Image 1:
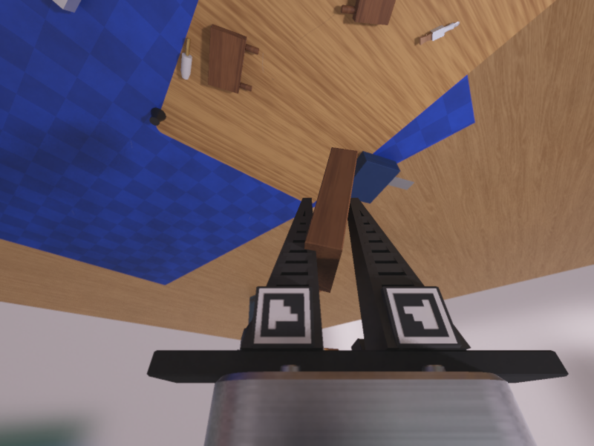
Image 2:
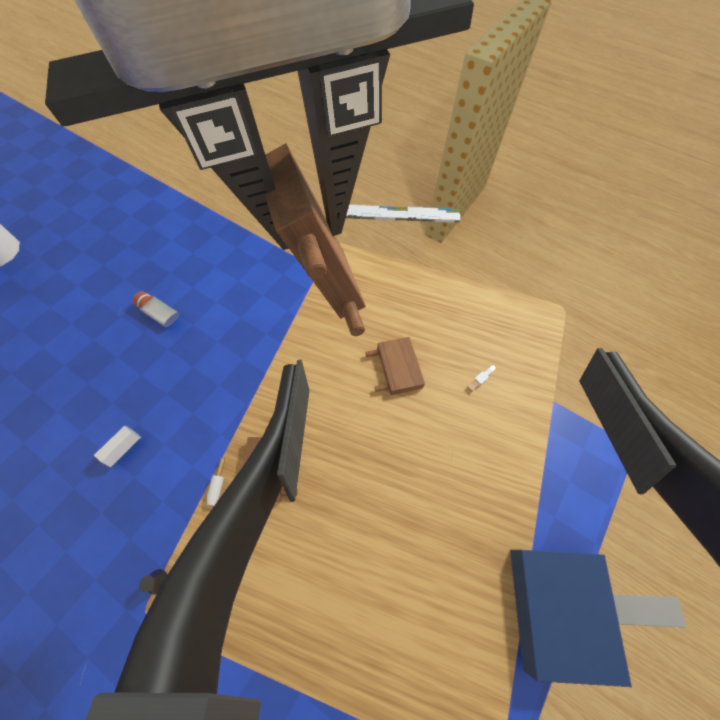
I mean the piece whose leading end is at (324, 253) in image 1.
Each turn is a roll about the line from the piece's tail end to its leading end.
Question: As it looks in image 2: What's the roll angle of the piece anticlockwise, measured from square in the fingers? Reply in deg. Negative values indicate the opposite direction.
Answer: +15
